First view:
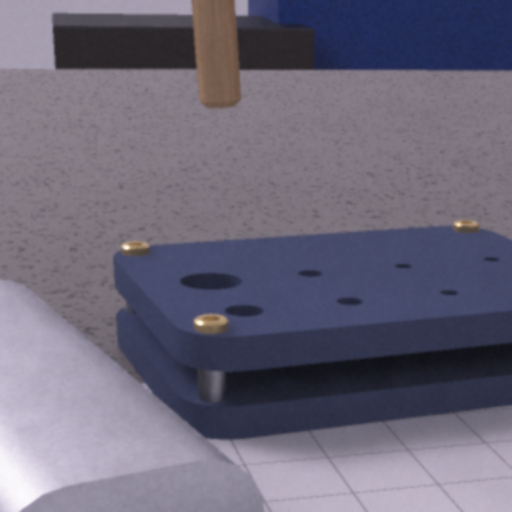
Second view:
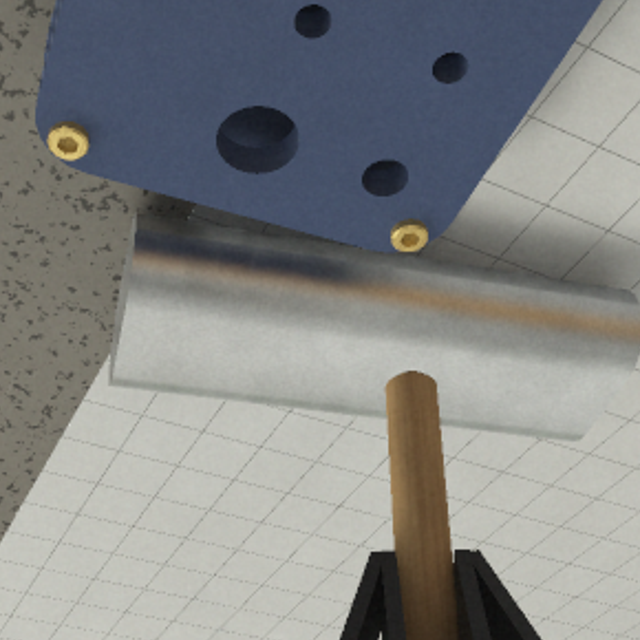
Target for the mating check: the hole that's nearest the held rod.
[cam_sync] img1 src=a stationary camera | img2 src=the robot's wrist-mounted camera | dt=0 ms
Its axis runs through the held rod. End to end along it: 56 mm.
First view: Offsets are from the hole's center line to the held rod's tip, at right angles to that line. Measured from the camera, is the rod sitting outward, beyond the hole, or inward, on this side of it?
Inward
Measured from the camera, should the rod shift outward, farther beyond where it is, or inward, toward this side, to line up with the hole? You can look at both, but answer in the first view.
Outward
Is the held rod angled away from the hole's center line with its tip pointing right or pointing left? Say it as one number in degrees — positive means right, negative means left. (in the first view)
4
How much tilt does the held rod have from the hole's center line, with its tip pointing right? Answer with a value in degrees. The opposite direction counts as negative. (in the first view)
4
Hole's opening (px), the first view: (244, 310)
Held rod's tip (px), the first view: (220, 106)
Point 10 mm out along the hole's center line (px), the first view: (244, 255)
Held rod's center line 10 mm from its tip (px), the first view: (216, 41)
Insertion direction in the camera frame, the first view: [-0.02, 0.91, 0.42]
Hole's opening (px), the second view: (385, 178)
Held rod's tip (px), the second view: (410, 381)
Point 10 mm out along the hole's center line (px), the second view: (392, 223)
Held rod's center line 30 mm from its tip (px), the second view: (425, 586)
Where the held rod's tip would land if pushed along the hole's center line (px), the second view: (384, 204)
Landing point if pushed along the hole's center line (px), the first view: (222, 316)
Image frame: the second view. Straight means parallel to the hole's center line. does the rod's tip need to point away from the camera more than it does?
yes
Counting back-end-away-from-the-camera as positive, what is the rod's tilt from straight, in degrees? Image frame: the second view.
2 degrees
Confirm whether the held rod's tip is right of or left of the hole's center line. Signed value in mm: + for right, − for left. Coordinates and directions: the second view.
-1
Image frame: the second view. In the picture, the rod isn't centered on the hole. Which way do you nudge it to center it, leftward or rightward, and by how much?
Rightward, 1 mm
